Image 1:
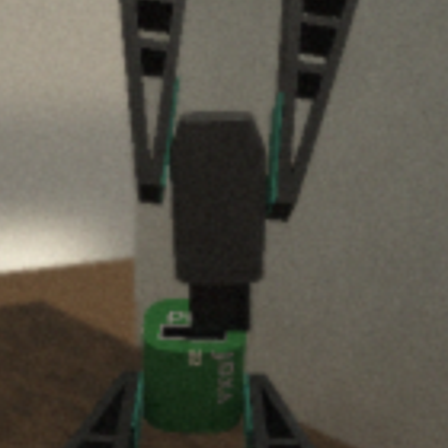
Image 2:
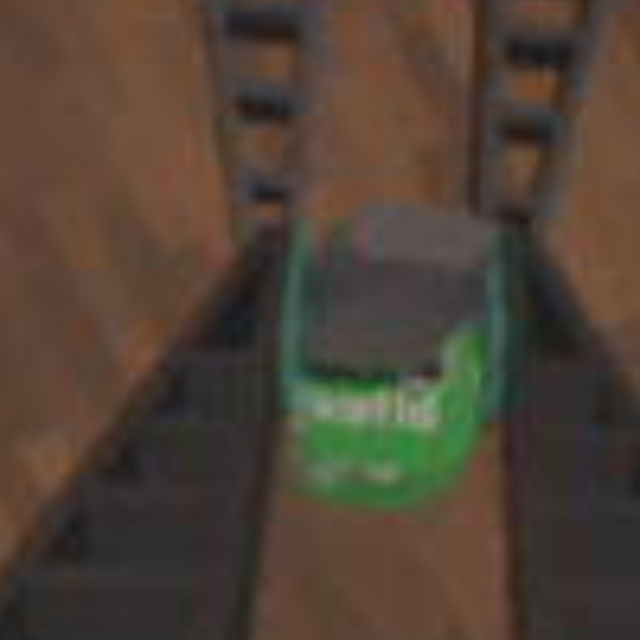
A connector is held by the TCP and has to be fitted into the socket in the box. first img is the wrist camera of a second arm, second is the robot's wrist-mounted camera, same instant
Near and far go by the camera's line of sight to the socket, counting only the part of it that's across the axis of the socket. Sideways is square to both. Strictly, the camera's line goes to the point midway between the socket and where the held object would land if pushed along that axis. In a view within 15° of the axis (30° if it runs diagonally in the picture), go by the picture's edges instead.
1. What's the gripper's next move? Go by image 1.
Swing the connector's back end 2.4° to the right, pivoting on its leading end. Shift the connector 5.4 mm to the left and 1.6 mm toward the viewer. Then guide it straight in.
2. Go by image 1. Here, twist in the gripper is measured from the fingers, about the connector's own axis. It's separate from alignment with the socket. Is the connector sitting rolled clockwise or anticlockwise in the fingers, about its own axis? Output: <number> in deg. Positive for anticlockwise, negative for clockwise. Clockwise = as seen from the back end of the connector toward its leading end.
-0.6
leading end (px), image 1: (220, 327)
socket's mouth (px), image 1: (193, 332)
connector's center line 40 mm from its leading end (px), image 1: (217, 139)
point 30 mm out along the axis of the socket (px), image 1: (195, 194)
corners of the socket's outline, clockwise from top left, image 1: (162, 325), (224, 326), (225, 340), (161, 338)
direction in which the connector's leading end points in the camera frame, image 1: [0.02, 0.88, 0.48]
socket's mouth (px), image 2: (393, 360)
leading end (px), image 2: (349, 367)
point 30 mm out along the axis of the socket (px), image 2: (431, 275)
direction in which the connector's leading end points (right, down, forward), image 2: [-0.16, 0.49, 0.86]
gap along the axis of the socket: 0.4 mm
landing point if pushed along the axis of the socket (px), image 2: (348, 368)
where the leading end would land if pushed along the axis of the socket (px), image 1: (220, 329)
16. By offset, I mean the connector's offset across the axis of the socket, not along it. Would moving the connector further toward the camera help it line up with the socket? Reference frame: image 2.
No
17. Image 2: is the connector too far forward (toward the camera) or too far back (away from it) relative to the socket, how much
too far forward, 3.2 mm
